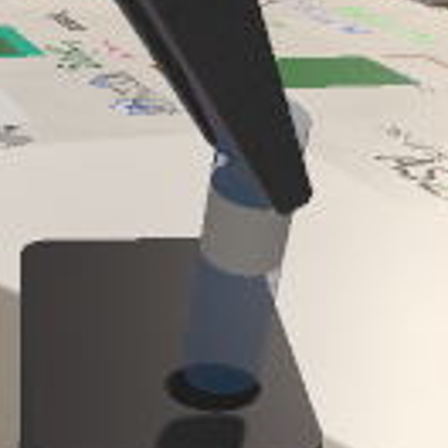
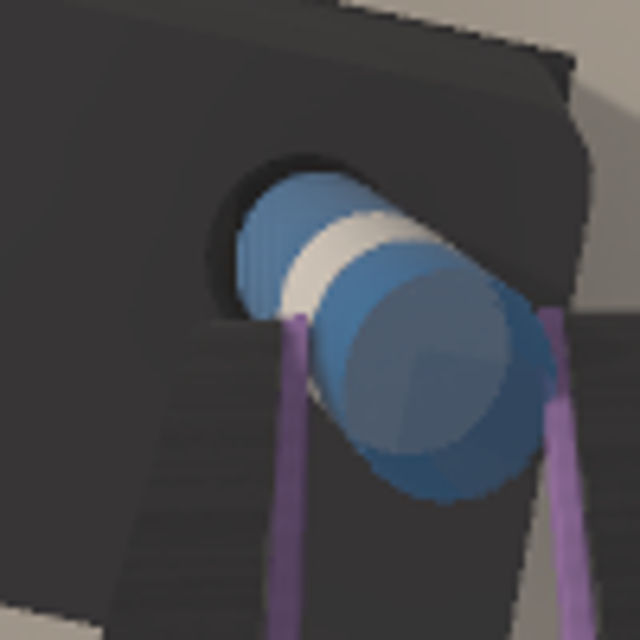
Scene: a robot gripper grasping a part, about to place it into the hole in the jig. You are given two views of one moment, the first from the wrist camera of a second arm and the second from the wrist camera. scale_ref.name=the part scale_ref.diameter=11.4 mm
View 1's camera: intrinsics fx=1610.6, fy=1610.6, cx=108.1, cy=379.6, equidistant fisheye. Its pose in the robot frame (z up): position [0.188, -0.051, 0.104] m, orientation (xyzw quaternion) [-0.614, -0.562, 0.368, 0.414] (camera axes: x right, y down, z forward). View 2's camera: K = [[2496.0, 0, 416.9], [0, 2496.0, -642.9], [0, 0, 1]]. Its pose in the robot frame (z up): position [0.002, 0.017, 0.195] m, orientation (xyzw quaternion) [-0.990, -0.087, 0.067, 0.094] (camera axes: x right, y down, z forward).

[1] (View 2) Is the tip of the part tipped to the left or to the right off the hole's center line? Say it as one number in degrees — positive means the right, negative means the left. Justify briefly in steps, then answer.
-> Tip at (316, 257)
30 mm back along its center line: (402, 339)
If it were straight, that would be at (296, 353)
The difference has a component of 106.4 px to the right
At about 17.6 px/mm, that's 106.4 / 17.6 = 6.0 mm
Its tail end leans asin(6.0 / 30) = 12° that way, so its tip points to the left
Answer: -12
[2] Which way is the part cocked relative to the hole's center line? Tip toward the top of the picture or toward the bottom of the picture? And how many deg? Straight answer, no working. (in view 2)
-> 1 degree down
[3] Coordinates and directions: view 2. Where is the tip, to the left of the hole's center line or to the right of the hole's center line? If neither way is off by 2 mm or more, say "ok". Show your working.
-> Tip at (316, 257), hole at (305, 257)
Gap along the axis ≈ 3.1 mm
Pushed straight in, it lands at (317, 249)
Its miss has a component of 11.9 px to the right
Scale that way ≈ 14.35 px/mm
Offset = 11.9 / 14.35 = 0.8 mm
Answer: ok
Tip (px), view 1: (219, 370)
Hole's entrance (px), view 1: (212, 386)
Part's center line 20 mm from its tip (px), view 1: (240, 257)
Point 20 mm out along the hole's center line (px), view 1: (220, 260)
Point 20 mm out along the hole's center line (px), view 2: (292, 316)
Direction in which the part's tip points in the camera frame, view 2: [-0.20, 0.19, 0.96]
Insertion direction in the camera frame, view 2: [0.00, 0.17, 0.98]
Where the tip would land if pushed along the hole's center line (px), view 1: (218, 389)
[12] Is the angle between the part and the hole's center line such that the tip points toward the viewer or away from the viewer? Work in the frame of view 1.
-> Away
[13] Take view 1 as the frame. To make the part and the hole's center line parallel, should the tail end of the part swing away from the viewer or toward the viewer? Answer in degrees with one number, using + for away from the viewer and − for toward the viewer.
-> +10
